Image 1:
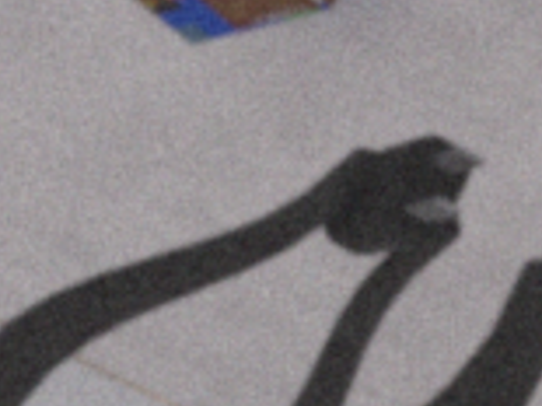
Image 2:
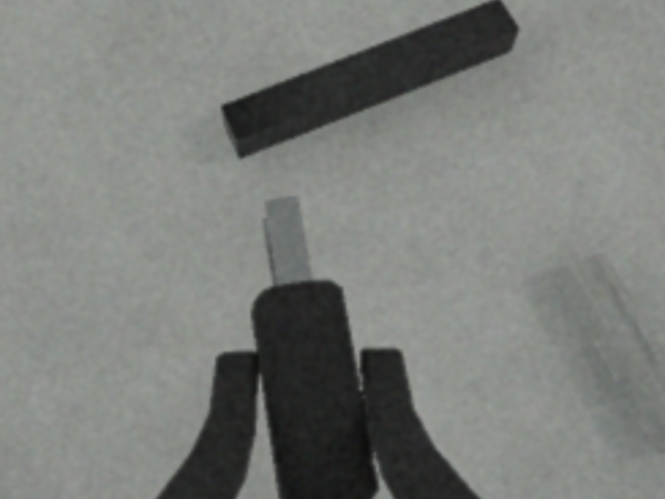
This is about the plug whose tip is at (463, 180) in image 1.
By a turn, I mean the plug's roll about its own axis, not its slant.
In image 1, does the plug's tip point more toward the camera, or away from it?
toward
